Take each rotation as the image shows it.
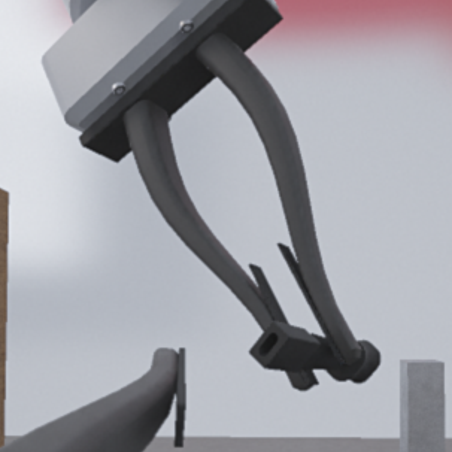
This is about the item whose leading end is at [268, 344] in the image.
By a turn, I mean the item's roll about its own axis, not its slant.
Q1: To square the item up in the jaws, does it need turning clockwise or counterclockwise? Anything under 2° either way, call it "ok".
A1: Clockwise
